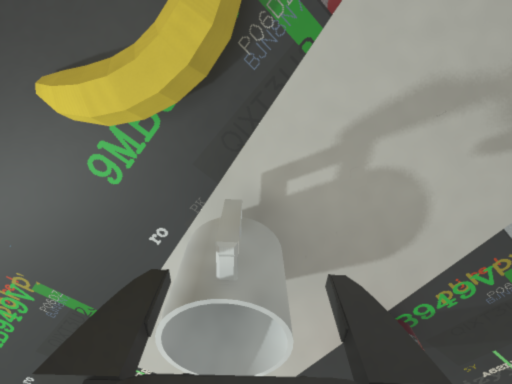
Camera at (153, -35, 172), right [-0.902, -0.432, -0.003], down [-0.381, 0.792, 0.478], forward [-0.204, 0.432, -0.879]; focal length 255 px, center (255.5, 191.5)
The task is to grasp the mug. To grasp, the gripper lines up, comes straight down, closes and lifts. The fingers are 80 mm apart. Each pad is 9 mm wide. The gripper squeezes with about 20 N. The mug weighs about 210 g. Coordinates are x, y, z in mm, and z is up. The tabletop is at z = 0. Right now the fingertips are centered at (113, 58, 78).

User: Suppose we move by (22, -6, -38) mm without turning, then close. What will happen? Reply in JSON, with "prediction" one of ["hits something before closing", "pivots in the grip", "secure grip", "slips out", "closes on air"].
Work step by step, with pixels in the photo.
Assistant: Open fingertips: (157, 209) and (287, 214)
Their height above the table: 40 mm
Way in: clear.
The fingers overlap it by 27 mm from their tips.
Width at the pads: 11 mm
Once gripped, the pads press on it head-on.
Weight: about 210 g
Center of mass: (231, 279), 64 mm horizontally from the middle of where it's gripped
The pads can hold that.
Answer: {"prediction": "secure grip"}
